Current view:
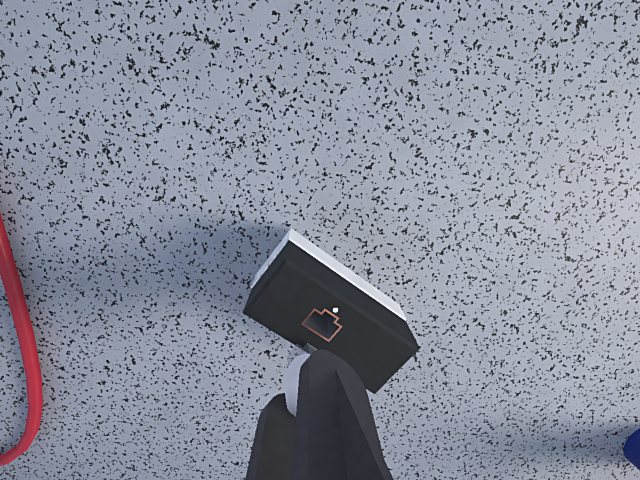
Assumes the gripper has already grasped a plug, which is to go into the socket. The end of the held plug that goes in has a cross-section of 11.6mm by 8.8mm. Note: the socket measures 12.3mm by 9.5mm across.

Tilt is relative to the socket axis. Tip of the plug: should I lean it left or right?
Right.

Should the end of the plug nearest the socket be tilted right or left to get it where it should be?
right

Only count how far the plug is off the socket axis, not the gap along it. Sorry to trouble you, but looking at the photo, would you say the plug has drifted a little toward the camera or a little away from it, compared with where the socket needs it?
away

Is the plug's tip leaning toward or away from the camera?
It's leaning away from the camera.

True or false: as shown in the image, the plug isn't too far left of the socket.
False

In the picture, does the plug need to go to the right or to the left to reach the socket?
It needs to go to the right.

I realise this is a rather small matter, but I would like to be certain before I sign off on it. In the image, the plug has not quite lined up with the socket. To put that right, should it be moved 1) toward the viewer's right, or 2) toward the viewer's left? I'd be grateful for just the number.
1
